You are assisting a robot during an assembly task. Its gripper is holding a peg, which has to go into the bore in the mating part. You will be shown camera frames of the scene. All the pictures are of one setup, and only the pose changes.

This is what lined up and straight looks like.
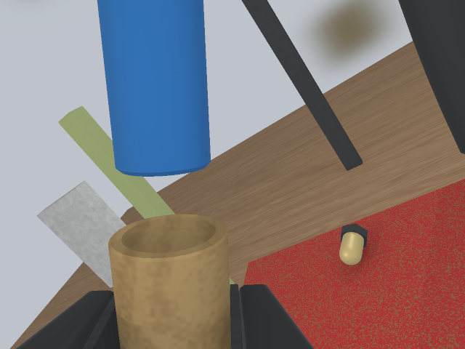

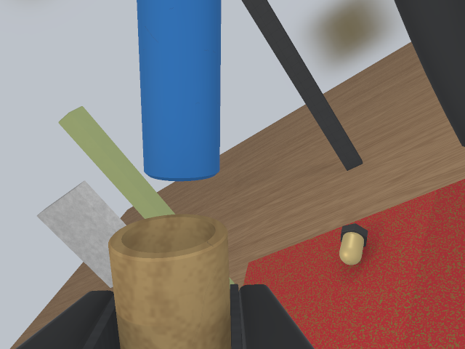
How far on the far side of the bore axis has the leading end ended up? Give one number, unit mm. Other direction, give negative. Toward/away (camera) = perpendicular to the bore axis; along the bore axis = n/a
13.9
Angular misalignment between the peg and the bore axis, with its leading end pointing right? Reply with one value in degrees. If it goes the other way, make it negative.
-3
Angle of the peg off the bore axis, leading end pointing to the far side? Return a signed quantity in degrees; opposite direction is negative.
1
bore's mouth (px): [169, 232]
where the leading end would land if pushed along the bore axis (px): [184, 209]

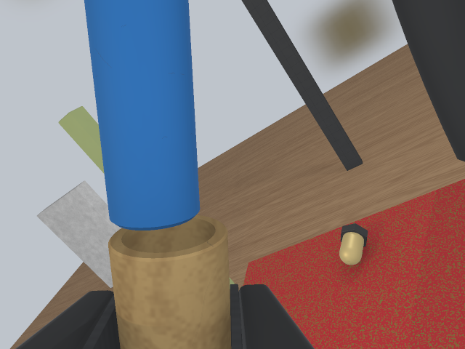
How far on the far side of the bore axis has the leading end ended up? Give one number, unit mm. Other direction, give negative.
2.1
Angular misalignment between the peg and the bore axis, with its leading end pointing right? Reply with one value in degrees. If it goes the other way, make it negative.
0
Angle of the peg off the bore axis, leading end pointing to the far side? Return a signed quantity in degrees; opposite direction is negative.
0
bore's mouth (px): [169, 232]
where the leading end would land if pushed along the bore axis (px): [157, 229]

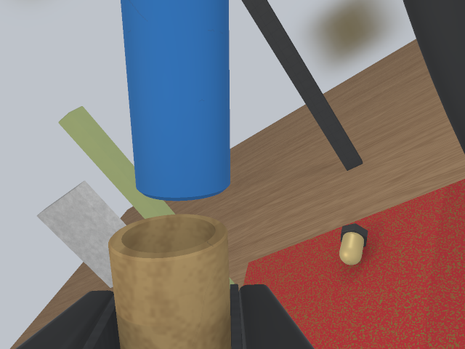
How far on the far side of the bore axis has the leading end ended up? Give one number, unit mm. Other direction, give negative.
-1.1
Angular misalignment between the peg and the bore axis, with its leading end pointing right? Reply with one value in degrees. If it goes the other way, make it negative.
-1
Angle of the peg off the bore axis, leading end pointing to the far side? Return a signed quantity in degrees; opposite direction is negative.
2
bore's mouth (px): [169, 232]
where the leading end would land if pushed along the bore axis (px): [187, 233]

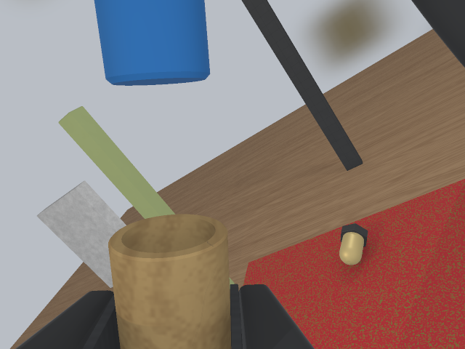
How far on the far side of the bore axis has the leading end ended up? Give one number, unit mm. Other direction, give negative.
-2.1
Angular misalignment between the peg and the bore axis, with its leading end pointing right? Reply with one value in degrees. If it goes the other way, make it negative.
2
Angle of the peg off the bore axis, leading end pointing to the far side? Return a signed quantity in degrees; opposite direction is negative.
0
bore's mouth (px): [169, 232]
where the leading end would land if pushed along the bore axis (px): [171, 236]

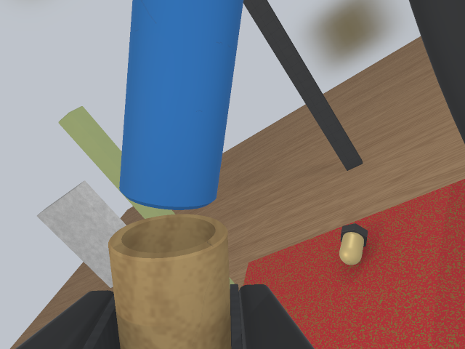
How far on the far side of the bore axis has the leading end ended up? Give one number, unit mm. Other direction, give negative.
-2.5
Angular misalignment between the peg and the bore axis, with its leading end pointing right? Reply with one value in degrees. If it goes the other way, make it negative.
-10
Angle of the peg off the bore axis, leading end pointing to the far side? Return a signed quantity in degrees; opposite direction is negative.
2
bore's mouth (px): [169, 232]
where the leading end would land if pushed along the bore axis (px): [172, 237]

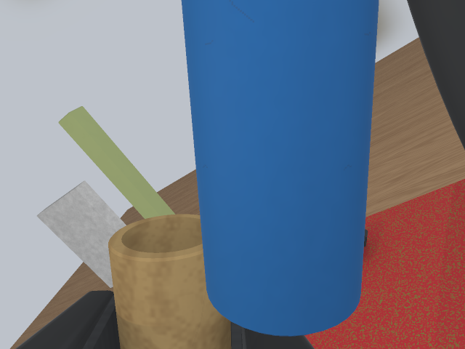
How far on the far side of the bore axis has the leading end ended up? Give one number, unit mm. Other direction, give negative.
-26.5
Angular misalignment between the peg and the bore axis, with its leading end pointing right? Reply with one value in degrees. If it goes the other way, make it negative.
2
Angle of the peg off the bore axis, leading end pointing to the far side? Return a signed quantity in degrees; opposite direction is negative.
4
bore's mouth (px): [169, 232]
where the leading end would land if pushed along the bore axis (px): [281, 309]

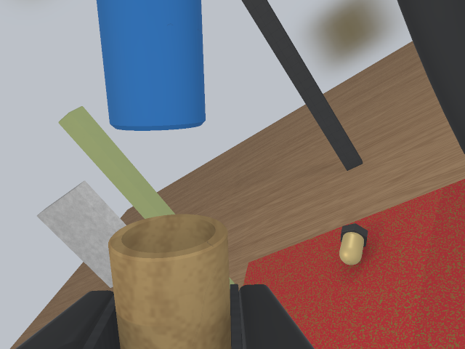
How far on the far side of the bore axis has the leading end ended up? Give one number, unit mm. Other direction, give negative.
1.7
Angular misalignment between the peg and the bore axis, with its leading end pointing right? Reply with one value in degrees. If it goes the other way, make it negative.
0
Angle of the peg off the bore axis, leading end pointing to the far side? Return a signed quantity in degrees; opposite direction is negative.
2
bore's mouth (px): [169, 232]
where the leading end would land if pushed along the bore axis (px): [167, 229]
